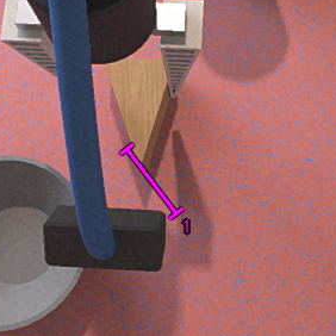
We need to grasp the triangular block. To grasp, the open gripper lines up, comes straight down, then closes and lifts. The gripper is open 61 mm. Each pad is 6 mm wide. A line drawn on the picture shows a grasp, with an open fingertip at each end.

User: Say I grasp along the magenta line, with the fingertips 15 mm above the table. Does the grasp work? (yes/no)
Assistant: no
